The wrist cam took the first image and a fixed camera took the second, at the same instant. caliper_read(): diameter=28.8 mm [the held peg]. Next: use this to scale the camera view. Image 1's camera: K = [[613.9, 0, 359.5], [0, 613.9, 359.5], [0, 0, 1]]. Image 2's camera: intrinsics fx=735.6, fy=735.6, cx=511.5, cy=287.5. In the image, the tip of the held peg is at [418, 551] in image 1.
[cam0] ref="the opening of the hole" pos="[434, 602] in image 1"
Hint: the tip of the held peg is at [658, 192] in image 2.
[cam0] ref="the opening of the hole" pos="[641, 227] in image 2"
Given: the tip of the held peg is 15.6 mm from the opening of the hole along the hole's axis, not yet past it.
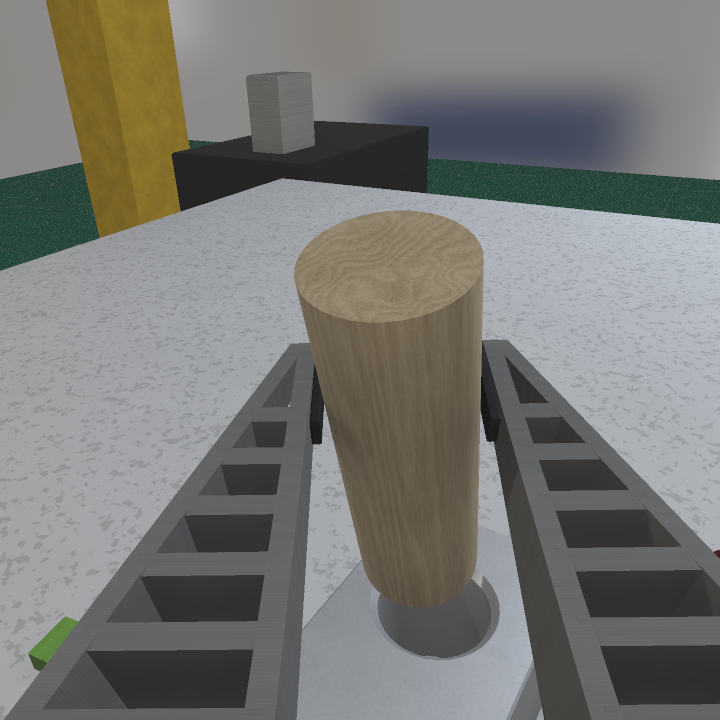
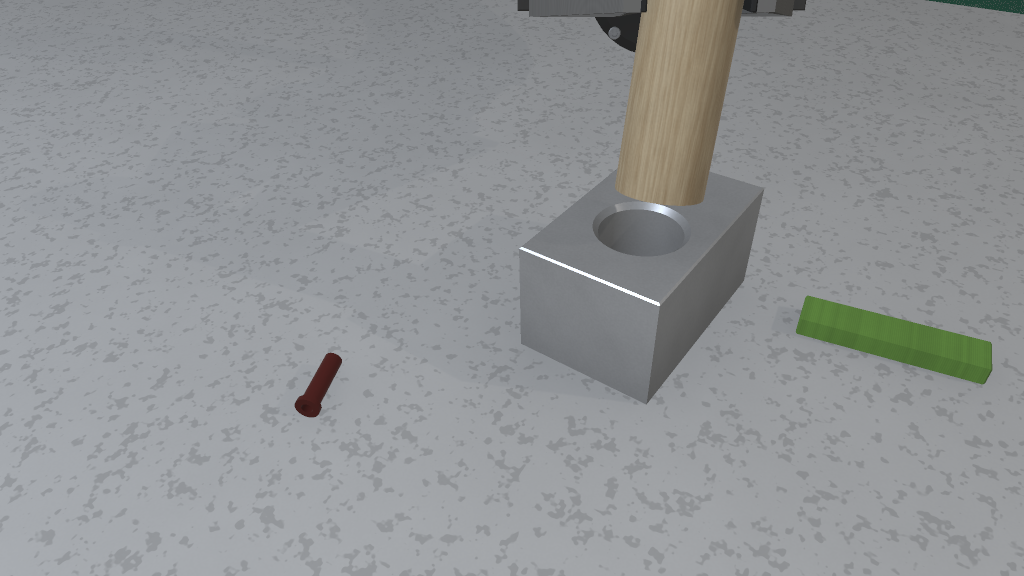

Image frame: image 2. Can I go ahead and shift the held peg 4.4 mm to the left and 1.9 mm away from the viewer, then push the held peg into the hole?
Not yet. Tilt the held peg's back end 3 deg to the left and 16 deg toward the viewer, pivoting on its tip. Then make that move, and slide it straight in.
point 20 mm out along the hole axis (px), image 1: [436, 545]
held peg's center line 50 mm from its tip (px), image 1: [404, 422]
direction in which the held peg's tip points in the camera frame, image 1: [0.12, 0.72, 0.69]
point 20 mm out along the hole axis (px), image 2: [646, 176]
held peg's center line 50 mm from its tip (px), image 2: [687, 30]
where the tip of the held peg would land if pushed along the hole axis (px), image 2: [654, 231]
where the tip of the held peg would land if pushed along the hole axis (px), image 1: [417, 594]

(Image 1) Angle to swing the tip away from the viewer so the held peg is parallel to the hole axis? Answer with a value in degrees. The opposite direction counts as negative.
-16

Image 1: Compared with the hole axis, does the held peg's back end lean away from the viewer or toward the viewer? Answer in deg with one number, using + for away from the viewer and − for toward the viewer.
-16

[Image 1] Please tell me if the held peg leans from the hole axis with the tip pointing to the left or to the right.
right

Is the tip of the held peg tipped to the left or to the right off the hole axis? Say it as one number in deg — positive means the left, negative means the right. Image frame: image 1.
-4
